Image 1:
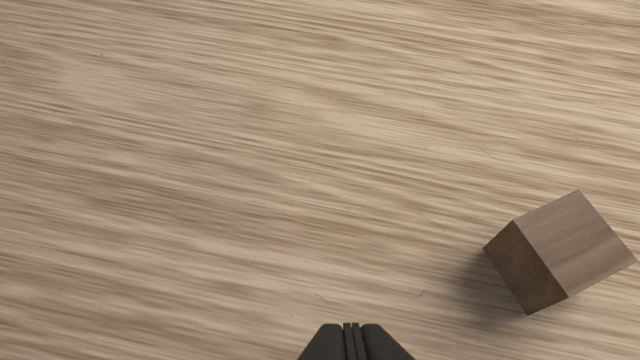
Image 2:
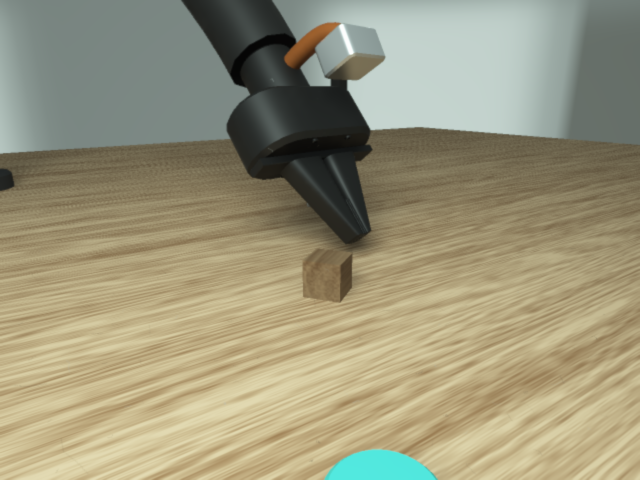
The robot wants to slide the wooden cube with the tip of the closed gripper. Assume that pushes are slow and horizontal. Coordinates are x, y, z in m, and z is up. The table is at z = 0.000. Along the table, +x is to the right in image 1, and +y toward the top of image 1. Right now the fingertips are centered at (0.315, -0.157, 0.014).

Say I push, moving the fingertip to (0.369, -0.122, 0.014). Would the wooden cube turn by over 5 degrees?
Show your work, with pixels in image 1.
The push goes from (349, 352) to (532, 222).
In image 1, it goes mostly right.
The center of mass is at (552, 254). Projected to the push's height, it's at (557, 250).
The push's line passes above the center of mass.
Pushing right, above the center of mass, turns it clockwise.
Answer: Yes
